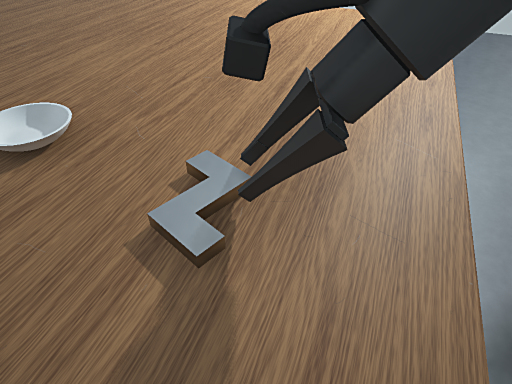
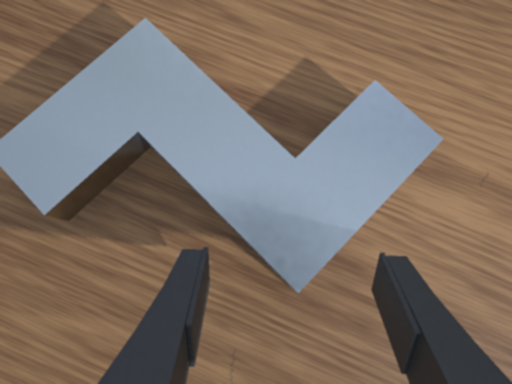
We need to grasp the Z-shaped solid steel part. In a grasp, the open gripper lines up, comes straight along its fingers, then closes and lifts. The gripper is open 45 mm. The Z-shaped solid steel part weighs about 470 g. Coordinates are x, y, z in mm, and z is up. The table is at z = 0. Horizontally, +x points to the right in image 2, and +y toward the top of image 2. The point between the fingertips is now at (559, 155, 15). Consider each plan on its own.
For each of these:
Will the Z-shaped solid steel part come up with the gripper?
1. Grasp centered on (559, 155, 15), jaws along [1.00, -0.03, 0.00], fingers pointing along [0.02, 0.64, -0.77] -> No
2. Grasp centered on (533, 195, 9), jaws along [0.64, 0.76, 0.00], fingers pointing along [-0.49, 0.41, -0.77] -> Yes
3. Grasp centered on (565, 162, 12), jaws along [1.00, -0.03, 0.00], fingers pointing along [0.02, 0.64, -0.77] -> No
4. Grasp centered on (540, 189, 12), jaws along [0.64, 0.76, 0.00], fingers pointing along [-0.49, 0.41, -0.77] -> Yes
